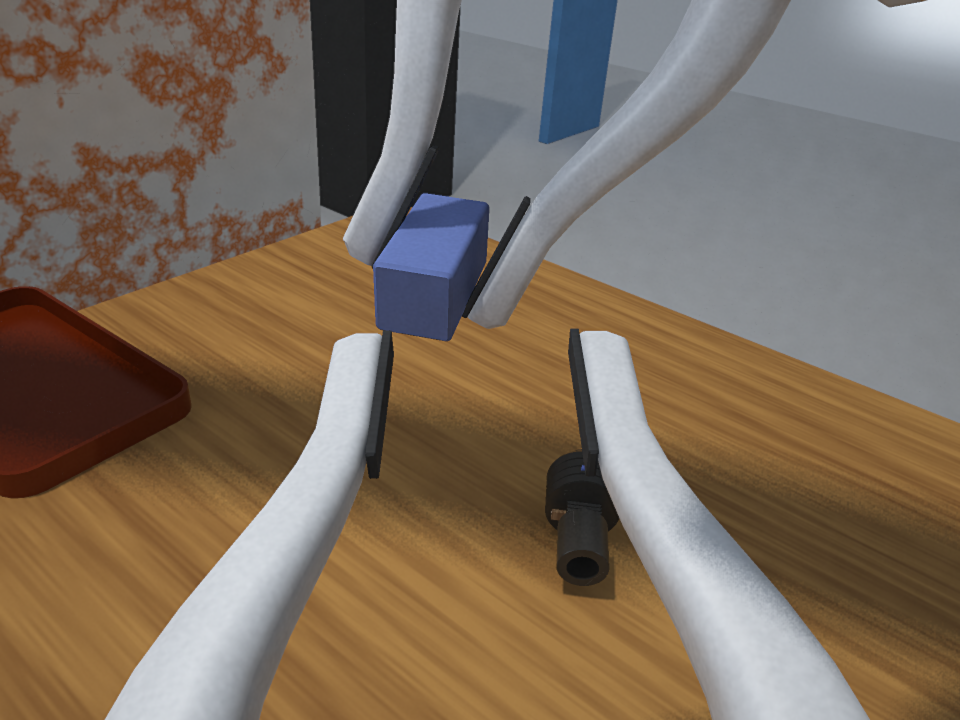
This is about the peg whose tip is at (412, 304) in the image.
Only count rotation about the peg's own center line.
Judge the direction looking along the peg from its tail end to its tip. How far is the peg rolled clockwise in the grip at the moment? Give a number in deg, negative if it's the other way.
23
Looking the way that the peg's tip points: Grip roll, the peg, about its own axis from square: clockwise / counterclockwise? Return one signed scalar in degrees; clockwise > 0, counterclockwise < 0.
23
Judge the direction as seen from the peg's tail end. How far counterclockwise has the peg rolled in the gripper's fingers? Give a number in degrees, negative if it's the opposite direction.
-23
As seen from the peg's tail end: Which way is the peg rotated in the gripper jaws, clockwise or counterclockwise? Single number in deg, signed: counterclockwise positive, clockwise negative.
-23
